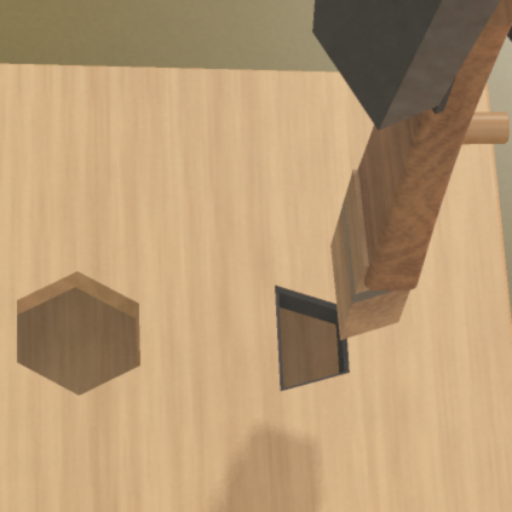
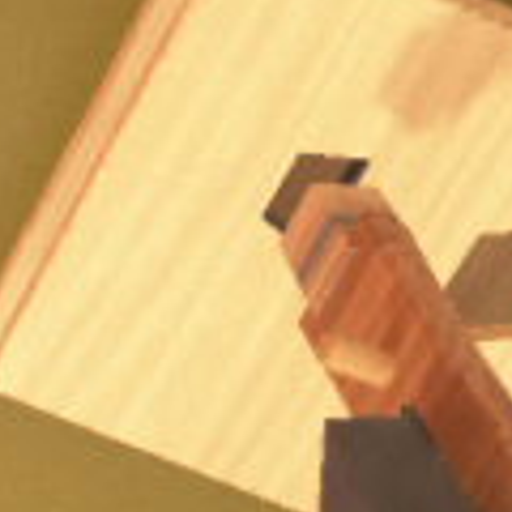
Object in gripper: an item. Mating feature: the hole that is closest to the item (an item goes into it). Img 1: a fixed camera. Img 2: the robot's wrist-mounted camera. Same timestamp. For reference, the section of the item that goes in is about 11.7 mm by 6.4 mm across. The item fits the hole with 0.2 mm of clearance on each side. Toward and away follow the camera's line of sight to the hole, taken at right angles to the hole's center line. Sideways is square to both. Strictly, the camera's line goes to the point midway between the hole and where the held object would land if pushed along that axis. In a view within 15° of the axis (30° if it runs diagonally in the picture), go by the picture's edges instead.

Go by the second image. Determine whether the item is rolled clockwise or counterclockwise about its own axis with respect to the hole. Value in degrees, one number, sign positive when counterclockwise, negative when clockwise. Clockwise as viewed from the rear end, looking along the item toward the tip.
2
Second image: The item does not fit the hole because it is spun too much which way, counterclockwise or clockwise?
counterclockwise
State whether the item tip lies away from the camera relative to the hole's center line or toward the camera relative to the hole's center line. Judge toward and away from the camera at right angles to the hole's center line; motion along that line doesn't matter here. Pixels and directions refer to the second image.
toward
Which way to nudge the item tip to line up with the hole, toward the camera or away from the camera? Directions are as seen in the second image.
away
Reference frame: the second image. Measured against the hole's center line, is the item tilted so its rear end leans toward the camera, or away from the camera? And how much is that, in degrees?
0 degrees
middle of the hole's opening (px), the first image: [312, 338]
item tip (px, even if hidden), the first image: [364, 294]
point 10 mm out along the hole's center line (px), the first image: [326, 294]
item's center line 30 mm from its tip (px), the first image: [414, 144]
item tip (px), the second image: [321, 222]
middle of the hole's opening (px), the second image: [310, 198]
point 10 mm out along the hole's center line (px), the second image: [331, 235]
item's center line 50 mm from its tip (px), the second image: [474, 489]
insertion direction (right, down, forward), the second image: [-0.02, -0.43, 0.90]
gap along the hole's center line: 13.8 mm
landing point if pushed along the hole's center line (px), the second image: [292, 171]
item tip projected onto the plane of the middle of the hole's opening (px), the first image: [343, 354]
